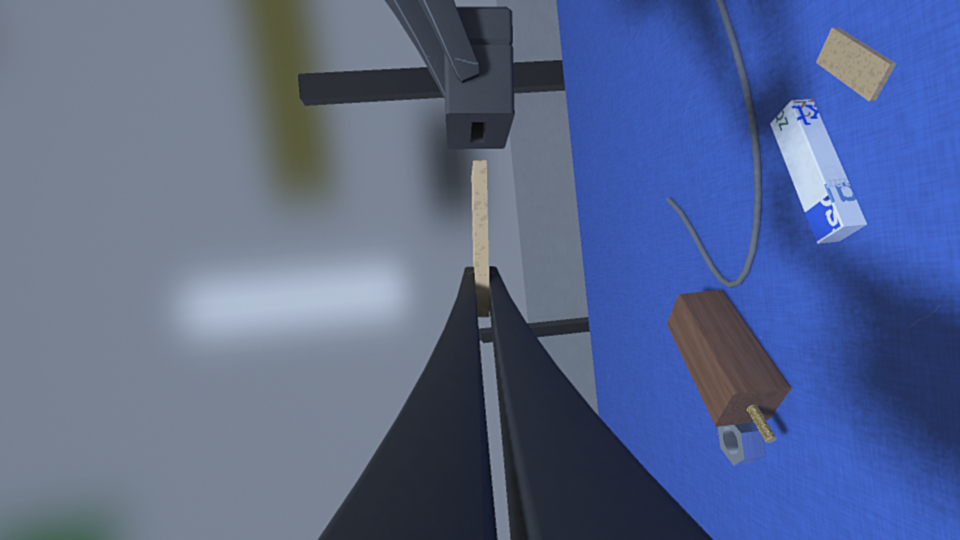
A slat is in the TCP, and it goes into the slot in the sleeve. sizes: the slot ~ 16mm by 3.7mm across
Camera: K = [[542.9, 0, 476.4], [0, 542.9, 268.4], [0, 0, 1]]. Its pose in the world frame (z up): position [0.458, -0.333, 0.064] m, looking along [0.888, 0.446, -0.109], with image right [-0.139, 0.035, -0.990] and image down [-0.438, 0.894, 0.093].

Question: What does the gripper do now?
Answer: It's lined up and straight, so slide it straight in.
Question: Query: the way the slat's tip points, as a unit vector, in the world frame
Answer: [0.50, -0.86, -0.08]
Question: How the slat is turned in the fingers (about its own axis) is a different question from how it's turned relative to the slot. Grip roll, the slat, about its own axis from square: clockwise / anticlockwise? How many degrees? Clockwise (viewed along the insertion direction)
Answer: 0°
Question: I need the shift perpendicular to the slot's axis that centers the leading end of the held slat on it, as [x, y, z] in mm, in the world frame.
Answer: [0.0, 0.0, 0.0]
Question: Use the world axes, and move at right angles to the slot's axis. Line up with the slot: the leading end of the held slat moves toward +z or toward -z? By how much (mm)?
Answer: 0.0 mm
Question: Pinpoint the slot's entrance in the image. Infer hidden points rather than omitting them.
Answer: (478, 132)
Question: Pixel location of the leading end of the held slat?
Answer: (478, 168)
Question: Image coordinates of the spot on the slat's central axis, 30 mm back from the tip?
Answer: (480, 287)
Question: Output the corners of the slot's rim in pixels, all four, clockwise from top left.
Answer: (471, 122), (487, 122), (483, 142), (470, 142)
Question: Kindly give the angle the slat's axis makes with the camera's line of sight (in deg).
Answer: 75°
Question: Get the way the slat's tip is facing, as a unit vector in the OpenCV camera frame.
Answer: [-0.02, -1.00, 0.07]
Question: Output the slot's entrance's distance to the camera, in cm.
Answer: 14.2 cm
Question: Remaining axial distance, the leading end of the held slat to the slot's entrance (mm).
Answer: 9.1 mm
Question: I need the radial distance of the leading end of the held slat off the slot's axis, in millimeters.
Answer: 0.0 mm
